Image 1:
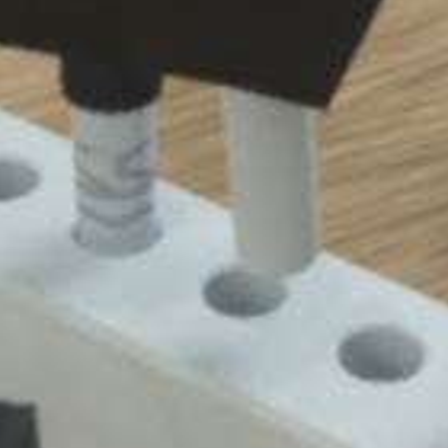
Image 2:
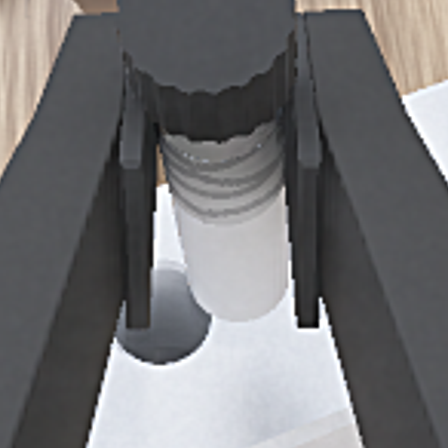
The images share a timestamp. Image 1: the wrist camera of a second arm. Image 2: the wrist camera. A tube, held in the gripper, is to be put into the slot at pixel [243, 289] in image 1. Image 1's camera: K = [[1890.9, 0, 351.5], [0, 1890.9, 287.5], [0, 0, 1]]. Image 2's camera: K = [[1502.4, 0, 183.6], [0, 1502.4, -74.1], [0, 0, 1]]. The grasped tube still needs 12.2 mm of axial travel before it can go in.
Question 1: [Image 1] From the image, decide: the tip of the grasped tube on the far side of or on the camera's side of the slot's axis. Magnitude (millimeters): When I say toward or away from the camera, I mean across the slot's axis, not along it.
Camera's side, 8.5 mm
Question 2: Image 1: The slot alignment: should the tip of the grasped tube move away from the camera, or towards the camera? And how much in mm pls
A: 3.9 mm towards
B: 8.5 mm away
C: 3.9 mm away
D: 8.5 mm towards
B
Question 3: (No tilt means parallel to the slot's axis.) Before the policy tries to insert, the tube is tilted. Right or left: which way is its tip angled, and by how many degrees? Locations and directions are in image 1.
Right, 4.5 degrees
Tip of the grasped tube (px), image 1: [278, 256]
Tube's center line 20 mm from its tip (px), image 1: [269, 137]
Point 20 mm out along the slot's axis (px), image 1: [245, 178]
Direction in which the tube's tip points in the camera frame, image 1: [0.04, 0.81, 0.58]
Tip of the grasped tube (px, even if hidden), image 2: [239, 274]
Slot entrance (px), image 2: [160, 313]
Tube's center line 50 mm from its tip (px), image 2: [214, 85]
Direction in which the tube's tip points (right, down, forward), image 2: [0.08, 0.54, 0.84]
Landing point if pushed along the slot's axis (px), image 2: [239, 314]
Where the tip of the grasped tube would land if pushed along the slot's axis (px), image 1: [276, 323]
